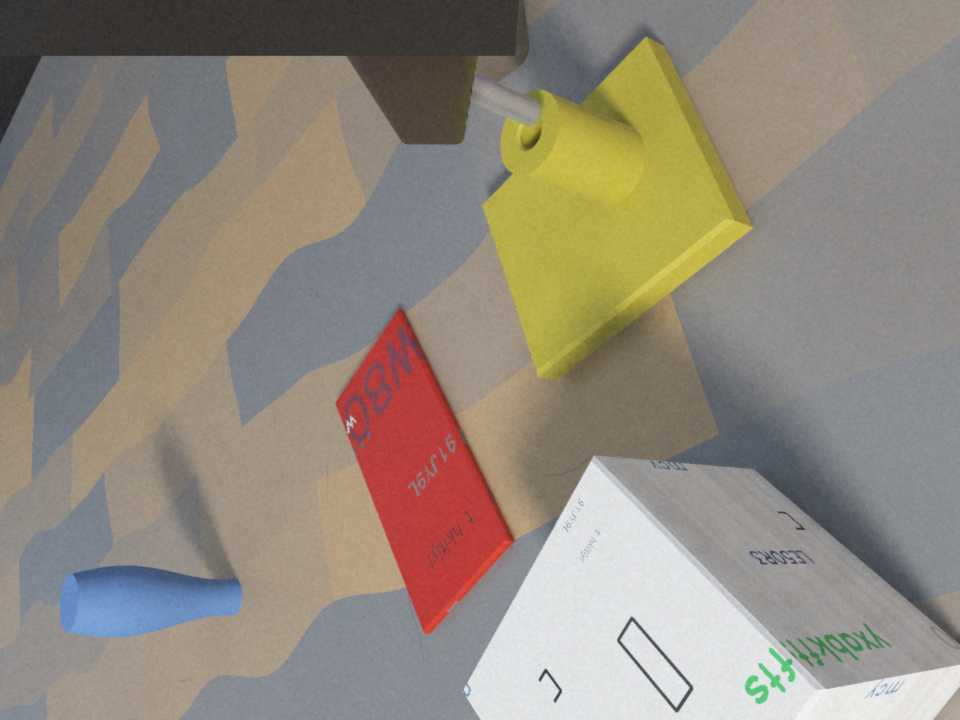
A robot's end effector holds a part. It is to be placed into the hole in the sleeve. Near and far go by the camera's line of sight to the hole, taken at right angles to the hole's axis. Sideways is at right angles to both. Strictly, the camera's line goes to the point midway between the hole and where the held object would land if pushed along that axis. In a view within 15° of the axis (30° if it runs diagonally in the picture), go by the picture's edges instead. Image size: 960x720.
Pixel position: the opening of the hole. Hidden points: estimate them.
[528, 132]
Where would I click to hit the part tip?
[538, 116]
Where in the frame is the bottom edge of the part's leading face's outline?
[535, 122]
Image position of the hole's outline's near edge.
[538, 136]
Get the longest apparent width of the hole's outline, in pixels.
33 px
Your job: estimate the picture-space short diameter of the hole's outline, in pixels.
20 px
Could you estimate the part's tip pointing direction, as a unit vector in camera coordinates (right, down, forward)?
[0.77, 0.18, 0.61]
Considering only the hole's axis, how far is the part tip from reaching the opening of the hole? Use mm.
2.3 mm
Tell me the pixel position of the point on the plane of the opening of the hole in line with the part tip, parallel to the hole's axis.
[548, 120]
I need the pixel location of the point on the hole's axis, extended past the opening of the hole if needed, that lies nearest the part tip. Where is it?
[519, 128]
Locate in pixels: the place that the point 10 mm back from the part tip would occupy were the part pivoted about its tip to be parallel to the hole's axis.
[492, 98]
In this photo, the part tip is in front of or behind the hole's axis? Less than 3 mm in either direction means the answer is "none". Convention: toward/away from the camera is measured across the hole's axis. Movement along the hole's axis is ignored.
In front
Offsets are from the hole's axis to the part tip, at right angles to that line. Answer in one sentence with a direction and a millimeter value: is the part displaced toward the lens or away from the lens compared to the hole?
It is displaced 3.7 mm toward the lens.
